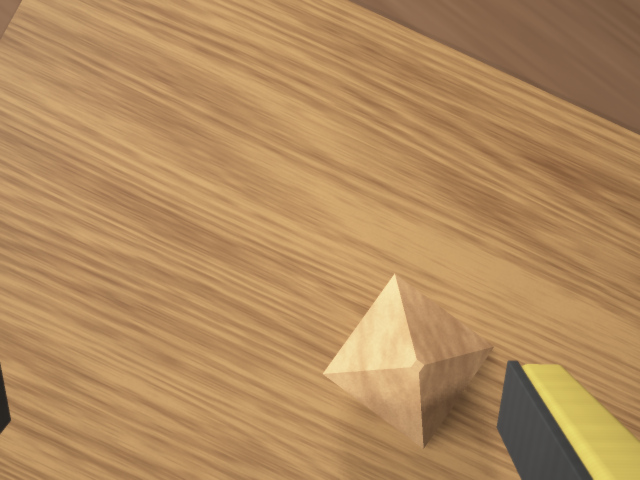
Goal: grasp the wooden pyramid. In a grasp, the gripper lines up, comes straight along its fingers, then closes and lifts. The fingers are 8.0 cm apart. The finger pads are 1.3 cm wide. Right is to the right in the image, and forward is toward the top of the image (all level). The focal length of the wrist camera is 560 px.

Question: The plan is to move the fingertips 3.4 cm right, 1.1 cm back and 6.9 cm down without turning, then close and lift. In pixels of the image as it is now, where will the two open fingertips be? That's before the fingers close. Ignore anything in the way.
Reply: (256, 383) and (536, 388)

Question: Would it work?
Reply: No

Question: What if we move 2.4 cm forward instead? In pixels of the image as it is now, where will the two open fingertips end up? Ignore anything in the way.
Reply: (13, 237) and (496, 248)
